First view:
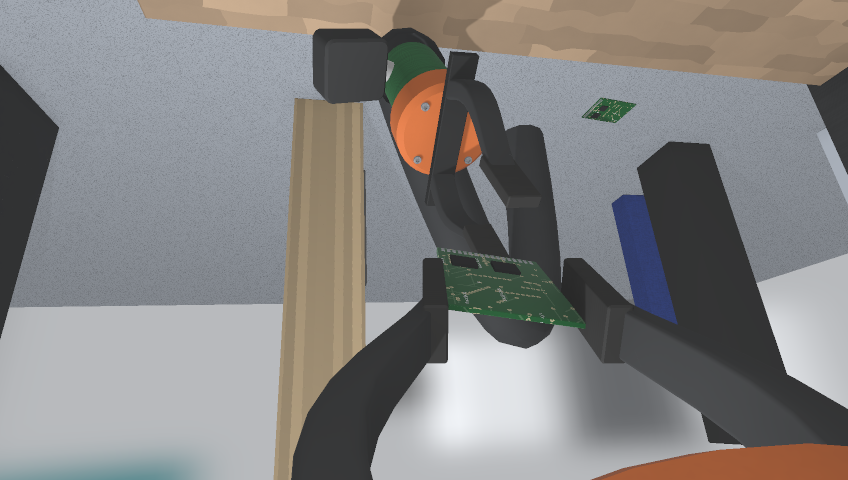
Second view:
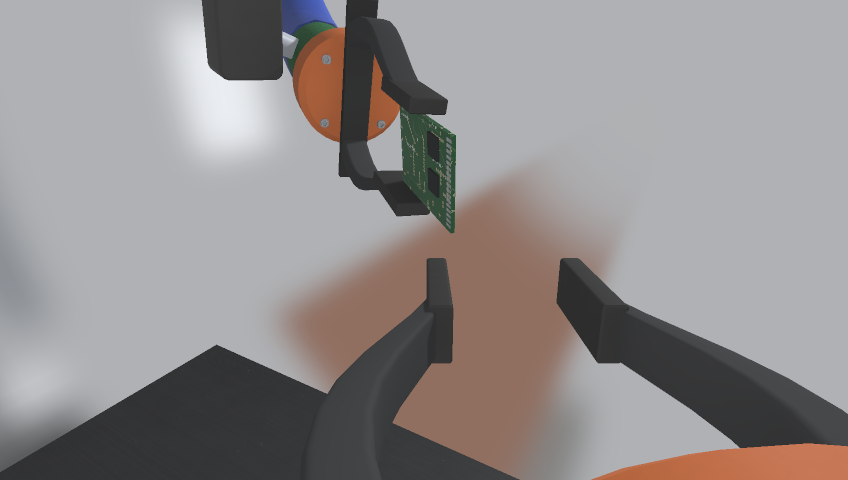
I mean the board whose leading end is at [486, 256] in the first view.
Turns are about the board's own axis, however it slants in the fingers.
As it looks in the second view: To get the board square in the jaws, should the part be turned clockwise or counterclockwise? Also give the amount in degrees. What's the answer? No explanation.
Clockwise, 9 degrees

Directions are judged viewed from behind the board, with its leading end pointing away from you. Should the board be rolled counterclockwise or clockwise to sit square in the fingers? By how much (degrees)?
Counterclockwise, 9 degrees
